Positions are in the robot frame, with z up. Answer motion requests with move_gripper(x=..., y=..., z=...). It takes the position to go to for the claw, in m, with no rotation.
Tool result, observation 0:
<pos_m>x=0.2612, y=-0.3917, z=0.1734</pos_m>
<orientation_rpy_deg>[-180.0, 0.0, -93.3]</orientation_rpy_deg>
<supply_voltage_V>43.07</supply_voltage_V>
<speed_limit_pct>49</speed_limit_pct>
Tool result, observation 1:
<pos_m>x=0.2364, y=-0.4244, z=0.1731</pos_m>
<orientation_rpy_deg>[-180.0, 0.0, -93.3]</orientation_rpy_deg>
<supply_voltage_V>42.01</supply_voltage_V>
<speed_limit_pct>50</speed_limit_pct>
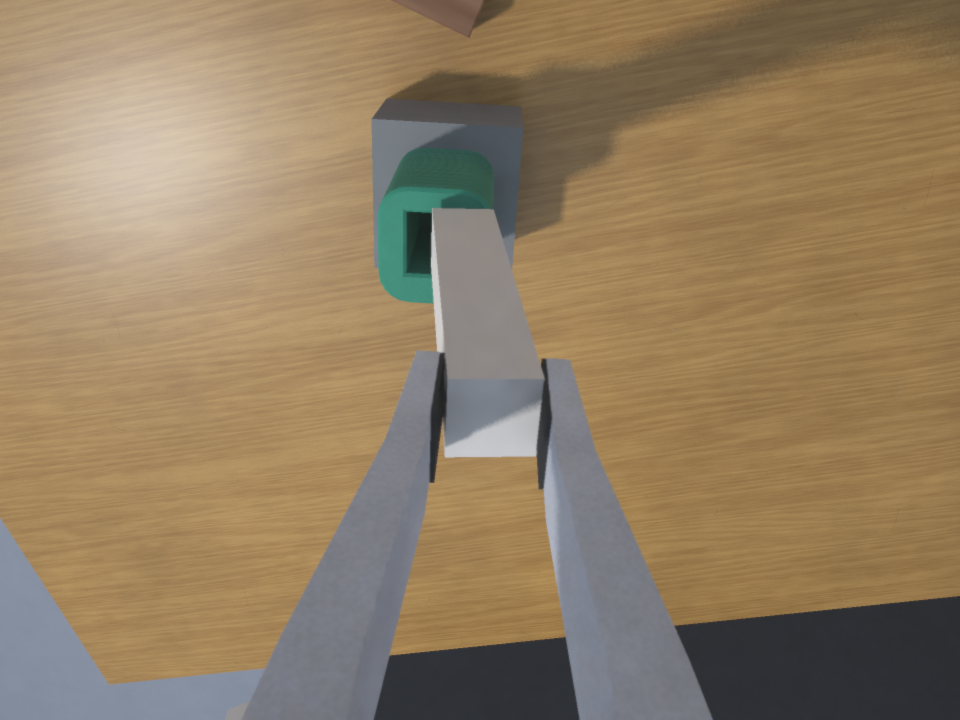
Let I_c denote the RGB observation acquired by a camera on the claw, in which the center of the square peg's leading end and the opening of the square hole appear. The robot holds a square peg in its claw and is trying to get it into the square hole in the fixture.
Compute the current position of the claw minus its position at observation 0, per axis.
x=-0.0248, y=-0.0327, z=-0.0003
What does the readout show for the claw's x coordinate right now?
0.2364 m
